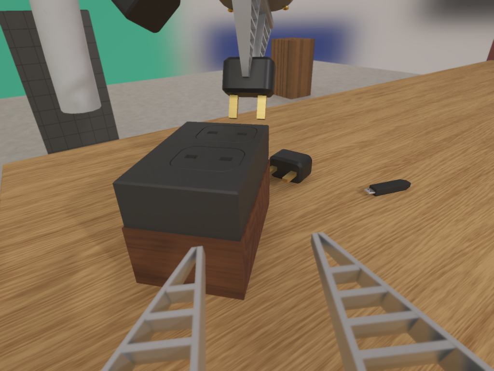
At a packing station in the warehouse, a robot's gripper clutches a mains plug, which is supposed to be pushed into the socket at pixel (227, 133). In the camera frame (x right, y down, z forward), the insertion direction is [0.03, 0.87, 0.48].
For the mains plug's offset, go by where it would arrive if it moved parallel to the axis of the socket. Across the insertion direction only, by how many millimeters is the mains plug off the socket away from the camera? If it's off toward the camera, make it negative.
+17 mm
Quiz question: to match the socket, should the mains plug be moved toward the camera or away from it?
Toward it
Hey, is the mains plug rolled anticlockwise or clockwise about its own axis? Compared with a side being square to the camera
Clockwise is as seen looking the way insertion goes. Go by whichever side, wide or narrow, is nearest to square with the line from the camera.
Clockwise
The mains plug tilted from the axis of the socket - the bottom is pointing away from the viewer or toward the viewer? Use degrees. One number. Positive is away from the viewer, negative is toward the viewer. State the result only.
-23
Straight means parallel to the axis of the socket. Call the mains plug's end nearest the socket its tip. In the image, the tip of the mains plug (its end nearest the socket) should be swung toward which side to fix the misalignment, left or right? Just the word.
right
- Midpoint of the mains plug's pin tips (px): (246, 119)
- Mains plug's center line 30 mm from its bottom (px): (249, 79)
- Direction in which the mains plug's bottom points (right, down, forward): [-0.05, 0.99, 0.10]
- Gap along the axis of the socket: 5 mm
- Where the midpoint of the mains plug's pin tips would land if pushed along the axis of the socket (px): (247, 125)
